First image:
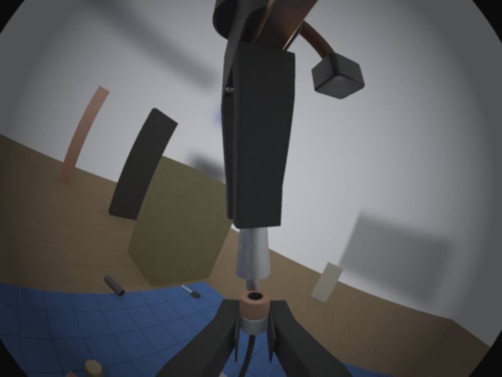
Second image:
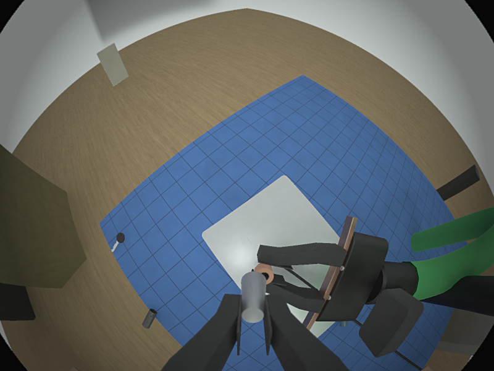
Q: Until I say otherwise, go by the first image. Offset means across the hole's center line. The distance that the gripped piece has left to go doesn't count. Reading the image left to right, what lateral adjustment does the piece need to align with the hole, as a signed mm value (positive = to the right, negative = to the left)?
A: +1.9 mm
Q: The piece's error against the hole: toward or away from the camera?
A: Away
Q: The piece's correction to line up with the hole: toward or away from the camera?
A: Toward
